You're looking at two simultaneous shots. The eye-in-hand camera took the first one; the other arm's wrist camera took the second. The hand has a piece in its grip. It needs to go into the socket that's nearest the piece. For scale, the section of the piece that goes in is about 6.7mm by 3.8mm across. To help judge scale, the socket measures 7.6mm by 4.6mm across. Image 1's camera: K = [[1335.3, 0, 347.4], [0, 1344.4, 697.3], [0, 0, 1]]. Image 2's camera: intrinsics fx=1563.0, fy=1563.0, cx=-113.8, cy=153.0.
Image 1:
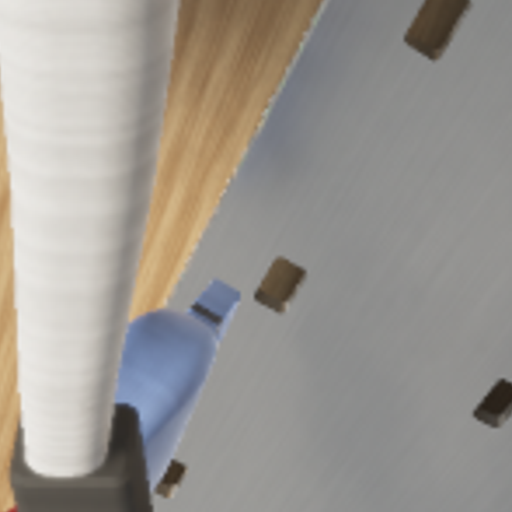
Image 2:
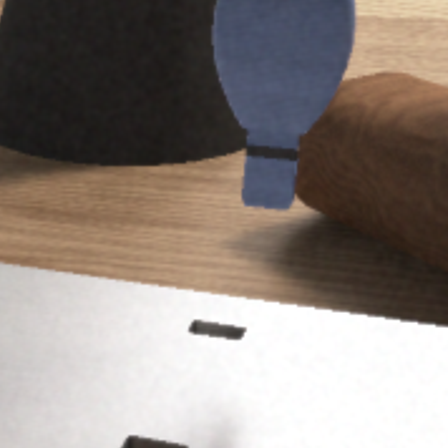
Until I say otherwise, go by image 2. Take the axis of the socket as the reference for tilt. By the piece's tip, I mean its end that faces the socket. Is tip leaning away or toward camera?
toward
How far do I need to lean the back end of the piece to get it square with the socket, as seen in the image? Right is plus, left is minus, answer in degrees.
-2.5°
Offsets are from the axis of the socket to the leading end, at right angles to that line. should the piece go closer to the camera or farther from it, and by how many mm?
closer to the camera, 6.4 mm
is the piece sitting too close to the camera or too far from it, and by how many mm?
too far from the camera, 6.4 mm
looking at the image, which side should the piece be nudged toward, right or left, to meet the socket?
left
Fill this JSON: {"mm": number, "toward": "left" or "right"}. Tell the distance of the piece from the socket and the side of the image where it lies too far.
{"mm": 5.8, "toward": "right"}
